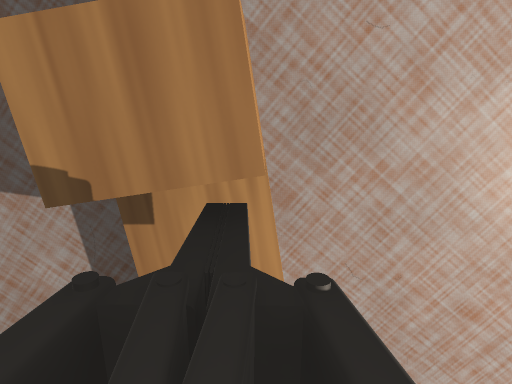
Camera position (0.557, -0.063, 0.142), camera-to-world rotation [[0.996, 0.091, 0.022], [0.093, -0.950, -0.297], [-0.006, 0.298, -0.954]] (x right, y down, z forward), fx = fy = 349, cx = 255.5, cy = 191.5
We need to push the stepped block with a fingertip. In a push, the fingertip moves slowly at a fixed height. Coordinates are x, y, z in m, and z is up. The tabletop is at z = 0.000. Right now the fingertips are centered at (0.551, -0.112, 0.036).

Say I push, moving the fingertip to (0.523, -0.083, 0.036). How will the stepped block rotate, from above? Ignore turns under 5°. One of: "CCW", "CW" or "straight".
straight

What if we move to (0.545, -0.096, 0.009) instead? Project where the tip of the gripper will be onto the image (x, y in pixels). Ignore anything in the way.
(221, 166)
